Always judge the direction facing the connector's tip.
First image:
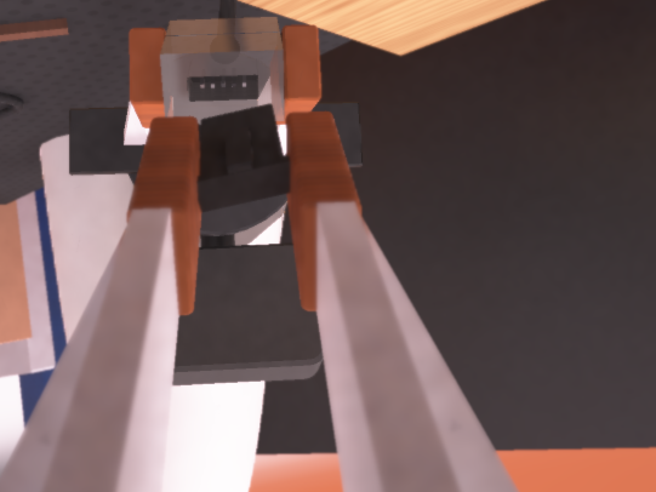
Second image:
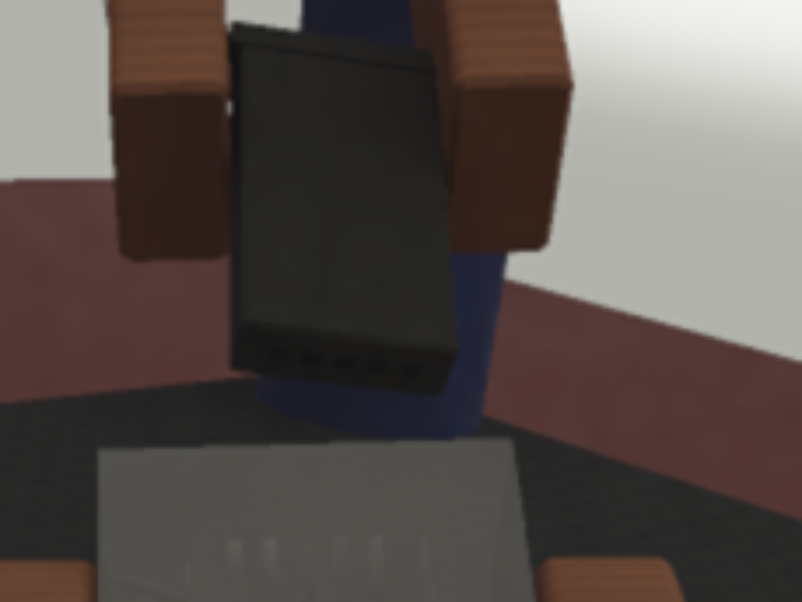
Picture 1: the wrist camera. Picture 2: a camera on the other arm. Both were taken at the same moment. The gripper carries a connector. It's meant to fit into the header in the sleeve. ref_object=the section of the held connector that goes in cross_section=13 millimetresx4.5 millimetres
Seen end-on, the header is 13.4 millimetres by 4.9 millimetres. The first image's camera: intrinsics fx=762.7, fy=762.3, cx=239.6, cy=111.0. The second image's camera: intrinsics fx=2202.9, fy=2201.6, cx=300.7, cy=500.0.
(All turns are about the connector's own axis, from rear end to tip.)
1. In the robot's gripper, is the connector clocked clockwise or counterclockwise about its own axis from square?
clockwise
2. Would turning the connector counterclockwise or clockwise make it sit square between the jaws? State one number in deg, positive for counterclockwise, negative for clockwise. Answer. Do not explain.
11
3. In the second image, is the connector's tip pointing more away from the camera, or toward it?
toward
